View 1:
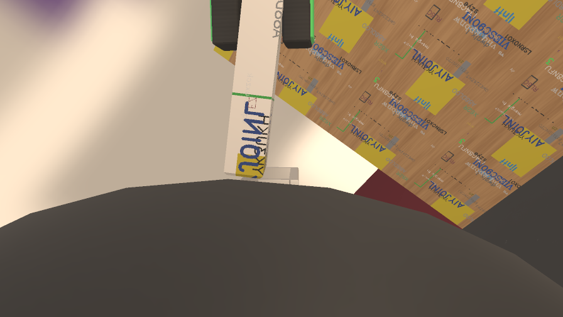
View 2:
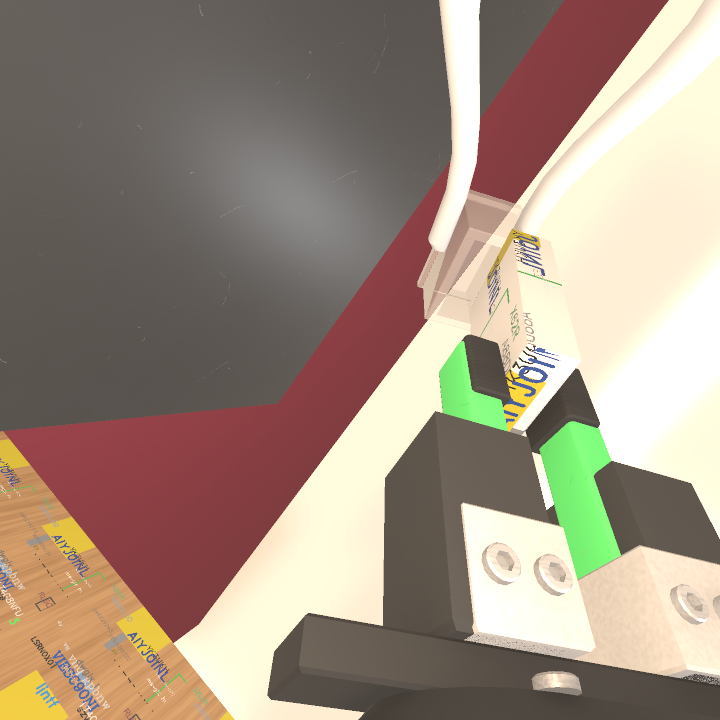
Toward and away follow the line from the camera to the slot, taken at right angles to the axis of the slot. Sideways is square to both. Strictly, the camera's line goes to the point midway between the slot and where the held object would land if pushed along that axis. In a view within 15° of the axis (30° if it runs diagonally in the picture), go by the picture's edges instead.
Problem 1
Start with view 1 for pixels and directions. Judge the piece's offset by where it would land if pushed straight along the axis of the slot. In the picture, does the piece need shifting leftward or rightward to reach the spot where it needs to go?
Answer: It needs shifting rightward.
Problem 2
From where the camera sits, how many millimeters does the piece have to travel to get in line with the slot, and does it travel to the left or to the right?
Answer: 8.4 mm, to the right
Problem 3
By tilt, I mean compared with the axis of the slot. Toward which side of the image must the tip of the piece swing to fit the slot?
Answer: Right
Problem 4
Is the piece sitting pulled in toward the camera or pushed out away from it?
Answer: Pulled in toward the camera, 6.8 mm.
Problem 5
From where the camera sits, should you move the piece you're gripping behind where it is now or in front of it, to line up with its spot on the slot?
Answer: Behind
